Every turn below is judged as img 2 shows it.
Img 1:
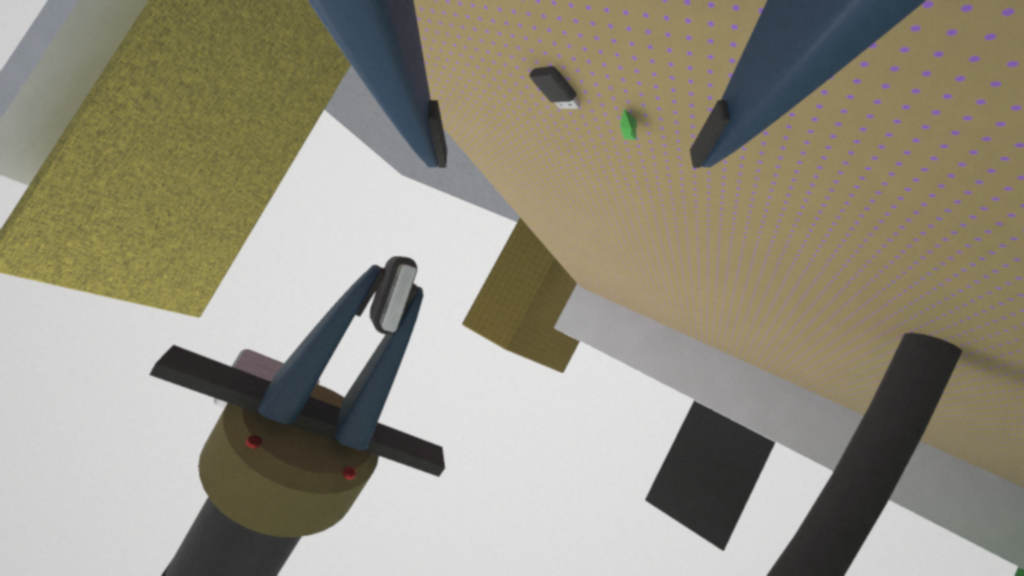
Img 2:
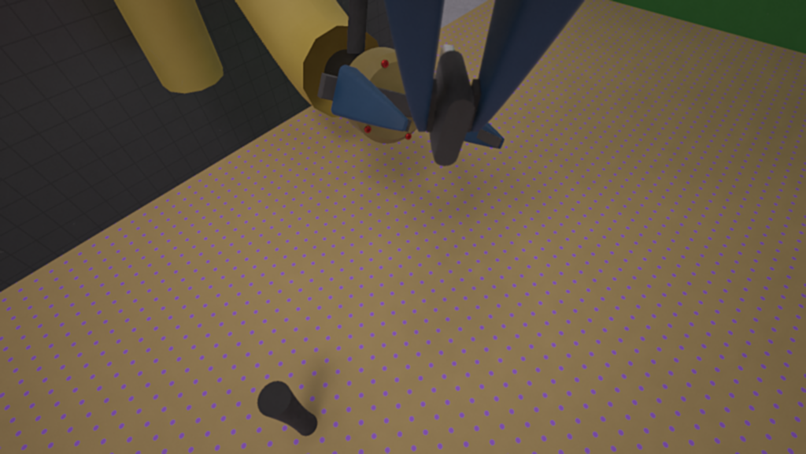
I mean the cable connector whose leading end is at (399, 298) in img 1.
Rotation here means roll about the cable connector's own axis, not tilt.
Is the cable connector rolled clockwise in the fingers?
yes
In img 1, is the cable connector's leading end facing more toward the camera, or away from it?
toward
